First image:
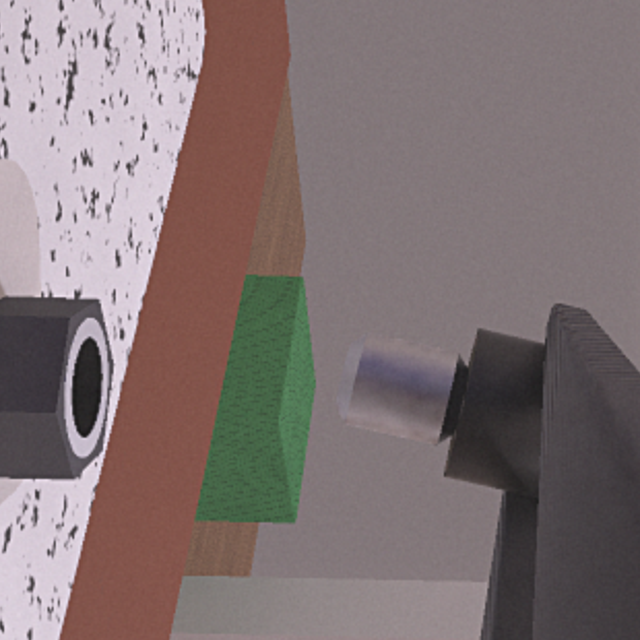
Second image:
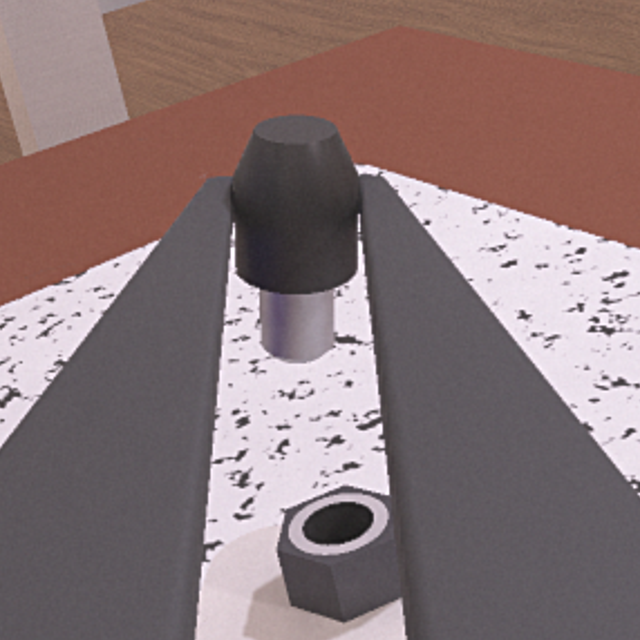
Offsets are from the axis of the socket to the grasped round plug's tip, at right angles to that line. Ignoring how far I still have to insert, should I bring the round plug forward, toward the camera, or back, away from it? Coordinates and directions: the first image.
I should bring it forward.
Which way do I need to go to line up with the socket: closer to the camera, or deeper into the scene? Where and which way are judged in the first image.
Closer to the camera.
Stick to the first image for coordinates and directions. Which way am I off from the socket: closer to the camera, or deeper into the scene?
Deeper into the scene.
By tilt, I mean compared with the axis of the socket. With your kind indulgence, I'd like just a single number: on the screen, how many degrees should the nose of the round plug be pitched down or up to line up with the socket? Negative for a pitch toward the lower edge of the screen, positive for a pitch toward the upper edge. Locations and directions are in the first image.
-11°
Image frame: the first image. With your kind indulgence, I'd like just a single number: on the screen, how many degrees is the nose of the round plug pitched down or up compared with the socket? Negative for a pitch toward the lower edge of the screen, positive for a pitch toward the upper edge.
+11°
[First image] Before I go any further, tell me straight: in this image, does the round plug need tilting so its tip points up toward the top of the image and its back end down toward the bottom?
No
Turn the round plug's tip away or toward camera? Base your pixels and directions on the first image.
away
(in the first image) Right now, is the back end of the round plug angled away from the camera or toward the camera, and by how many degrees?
Away from the camera, 2 degrees
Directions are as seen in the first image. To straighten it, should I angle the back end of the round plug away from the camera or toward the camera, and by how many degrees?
Toward the camera, 2 degrees
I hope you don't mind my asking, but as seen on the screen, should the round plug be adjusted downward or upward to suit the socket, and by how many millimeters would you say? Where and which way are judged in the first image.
Downward, 2 mm
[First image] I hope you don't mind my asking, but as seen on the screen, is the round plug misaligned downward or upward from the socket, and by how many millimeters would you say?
Upward, 2 mm
